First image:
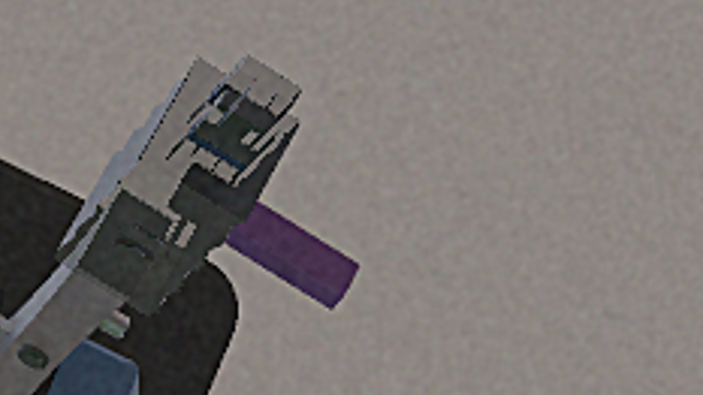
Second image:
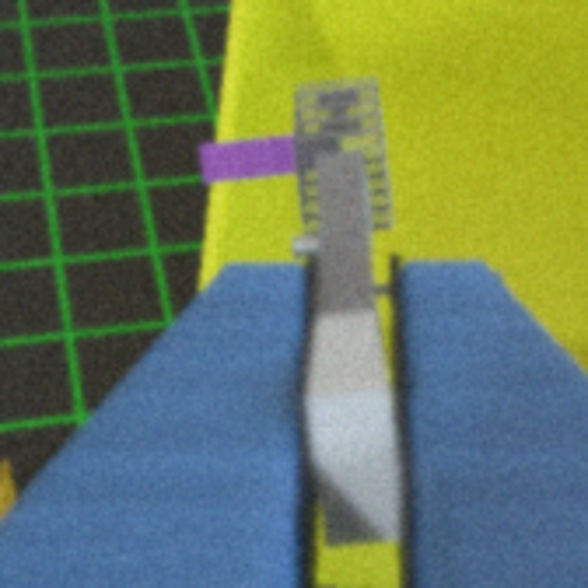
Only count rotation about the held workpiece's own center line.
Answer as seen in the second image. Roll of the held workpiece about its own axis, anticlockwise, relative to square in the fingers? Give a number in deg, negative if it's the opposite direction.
5
